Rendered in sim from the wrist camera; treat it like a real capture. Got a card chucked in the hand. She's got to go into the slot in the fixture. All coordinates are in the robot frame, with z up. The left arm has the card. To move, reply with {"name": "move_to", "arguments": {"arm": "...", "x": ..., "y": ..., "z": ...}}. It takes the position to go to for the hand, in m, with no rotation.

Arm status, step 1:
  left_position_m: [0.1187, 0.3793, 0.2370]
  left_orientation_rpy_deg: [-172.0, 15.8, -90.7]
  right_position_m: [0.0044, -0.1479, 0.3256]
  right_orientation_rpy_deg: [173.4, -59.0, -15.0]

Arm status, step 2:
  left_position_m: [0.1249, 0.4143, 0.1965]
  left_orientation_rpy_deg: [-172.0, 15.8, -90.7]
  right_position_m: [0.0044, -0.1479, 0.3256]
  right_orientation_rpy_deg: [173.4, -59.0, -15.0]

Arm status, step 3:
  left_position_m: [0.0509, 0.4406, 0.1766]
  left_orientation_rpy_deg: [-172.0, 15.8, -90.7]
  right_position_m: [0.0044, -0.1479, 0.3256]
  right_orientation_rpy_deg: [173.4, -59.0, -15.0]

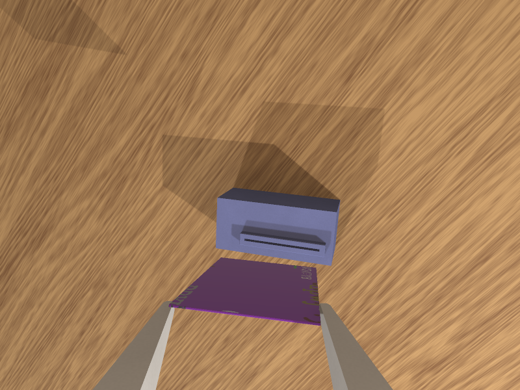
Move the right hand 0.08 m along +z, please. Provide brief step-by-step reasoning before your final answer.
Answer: Now at [0.0044, -0.1479, 0.3256]
Move by [0.0000, 0.0000, 0.0800]
x: 0.0044 + 0.0000 = 0.0044
y: -0.1479 + 0.0000 = -0.1479
z: 0.3256 + 0.0800 = 0.4056
Answer: {"name": "move_to", "arguments": {"arm": "right", "x": 0.0044, "y": -0.1479, "z": 0.4056}}

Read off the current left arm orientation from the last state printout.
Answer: [-172.0, 15.8, -90.7]

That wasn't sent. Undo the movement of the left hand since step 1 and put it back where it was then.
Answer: {"name": "move_to", "arguments": {"arm": "left", "x": 0.1187, "y": 0.3793, "z": 0.2370}}
